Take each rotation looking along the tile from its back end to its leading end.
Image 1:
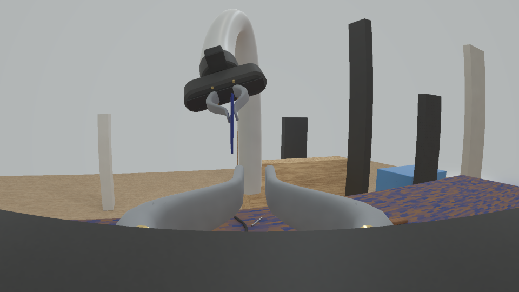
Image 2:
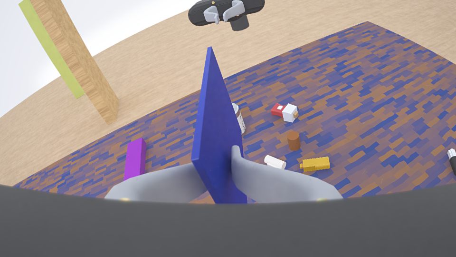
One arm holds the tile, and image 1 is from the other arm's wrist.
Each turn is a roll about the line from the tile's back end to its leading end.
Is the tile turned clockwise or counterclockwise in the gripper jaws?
Counterclockwise
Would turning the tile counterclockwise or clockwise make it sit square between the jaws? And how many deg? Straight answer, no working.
18° clockwise
